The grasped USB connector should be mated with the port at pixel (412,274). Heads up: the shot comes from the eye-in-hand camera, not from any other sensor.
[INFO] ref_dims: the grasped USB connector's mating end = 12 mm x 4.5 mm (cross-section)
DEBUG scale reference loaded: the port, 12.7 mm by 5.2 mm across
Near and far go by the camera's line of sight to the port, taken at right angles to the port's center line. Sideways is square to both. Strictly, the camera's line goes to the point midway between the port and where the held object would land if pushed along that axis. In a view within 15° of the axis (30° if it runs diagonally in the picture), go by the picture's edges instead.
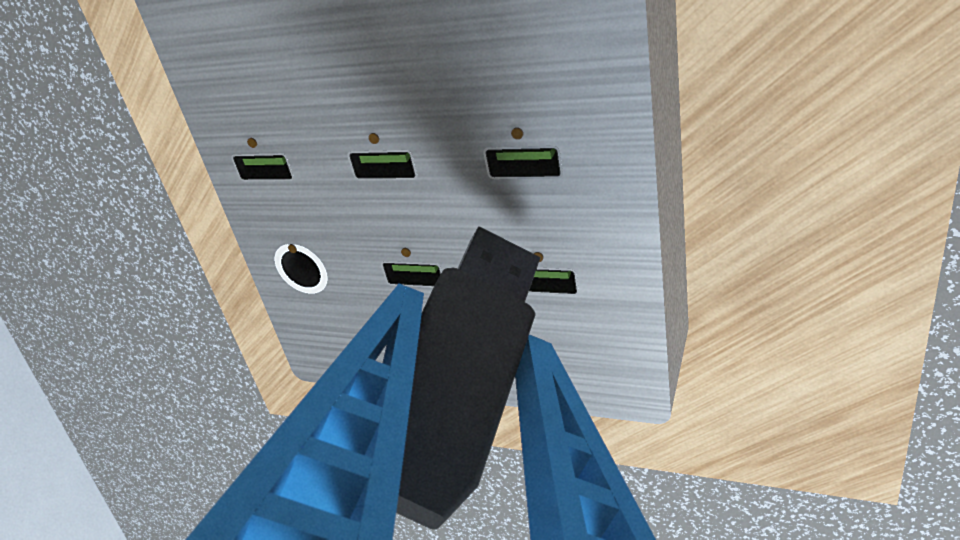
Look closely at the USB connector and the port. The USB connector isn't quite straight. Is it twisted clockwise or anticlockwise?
clockwise
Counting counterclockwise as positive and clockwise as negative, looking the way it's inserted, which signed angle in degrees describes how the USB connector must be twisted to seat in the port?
35.9°
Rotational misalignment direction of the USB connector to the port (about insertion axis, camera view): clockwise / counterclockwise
clockwise
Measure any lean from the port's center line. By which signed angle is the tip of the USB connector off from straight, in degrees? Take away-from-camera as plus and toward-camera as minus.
-7.7°
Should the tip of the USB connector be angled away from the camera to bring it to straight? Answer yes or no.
yes
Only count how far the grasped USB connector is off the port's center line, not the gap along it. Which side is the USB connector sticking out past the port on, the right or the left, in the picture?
right
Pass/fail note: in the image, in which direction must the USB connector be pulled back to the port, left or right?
Left
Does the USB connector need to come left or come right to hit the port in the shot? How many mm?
Left, 11.7 mm
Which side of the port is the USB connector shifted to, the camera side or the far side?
The camera side, 24.1 mm.
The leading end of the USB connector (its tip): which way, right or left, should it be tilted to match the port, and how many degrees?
Right, 6.6°
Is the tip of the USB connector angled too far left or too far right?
Too far left
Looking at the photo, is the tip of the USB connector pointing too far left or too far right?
It's pointing too far left.
